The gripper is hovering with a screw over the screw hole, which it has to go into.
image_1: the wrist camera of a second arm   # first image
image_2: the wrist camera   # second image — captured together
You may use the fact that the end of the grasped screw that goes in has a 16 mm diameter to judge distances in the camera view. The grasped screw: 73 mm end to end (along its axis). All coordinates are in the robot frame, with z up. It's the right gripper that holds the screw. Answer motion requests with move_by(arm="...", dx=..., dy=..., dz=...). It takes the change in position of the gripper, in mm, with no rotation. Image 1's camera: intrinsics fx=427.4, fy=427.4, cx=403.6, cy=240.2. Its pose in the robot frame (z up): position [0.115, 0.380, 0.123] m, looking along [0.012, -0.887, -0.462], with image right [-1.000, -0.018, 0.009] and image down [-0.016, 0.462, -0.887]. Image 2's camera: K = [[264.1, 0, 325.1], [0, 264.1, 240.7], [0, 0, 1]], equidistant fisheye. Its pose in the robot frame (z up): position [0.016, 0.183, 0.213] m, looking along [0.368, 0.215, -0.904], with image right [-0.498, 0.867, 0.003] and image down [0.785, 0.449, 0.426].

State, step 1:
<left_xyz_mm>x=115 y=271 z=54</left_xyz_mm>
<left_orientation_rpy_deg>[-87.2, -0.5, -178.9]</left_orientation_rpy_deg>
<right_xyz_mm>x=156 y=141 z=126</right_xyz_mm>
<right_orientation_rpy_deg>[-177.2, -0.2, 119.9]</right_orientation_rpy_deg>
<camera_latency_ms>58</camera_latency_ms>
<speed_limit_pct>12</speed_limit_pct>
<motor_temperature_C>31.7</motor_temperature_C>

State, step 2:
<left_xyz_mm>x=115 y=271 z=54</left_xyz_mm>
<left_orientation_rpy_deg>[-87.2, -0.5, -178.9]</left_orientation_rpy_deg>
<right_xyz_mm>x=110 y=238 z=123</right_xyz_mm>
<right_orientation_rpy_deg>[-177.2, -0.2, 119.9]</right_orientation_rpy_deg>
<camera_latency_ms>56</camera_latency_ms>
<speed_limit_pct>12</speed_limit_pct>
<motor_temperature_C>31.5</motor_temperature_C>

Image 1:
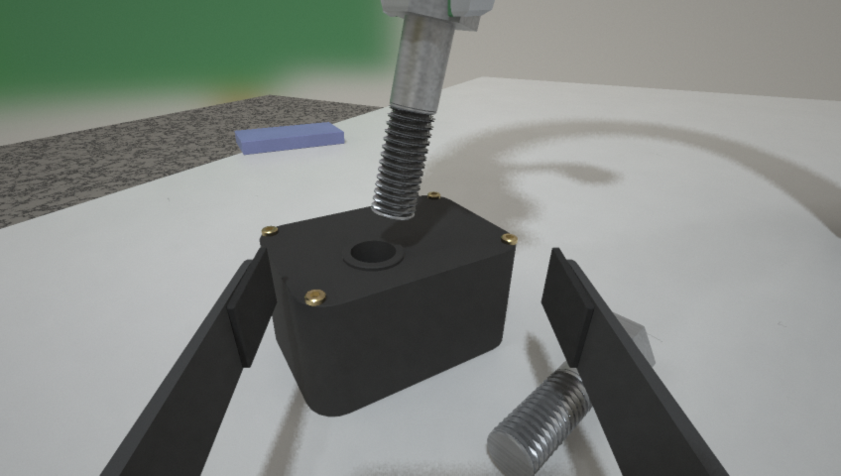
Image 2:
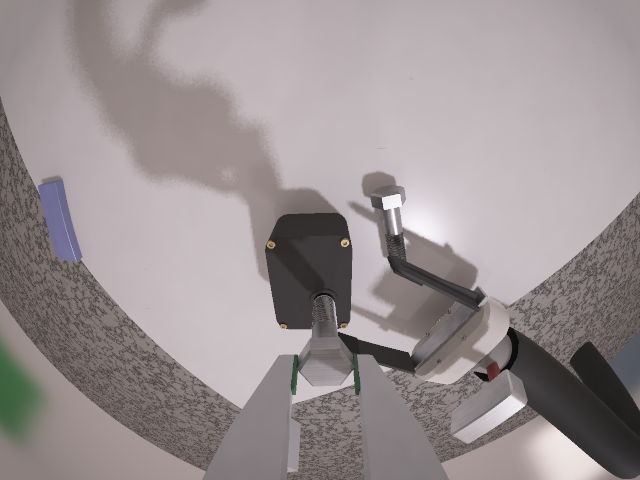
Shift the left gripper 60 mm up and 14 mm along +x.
move_by(arm="left", dx=14, dy=0, dz=60)
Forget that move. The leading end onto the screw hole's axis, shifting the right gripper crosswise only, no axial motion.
move_by(arm="right", dx=7, dy=4, dz=0)
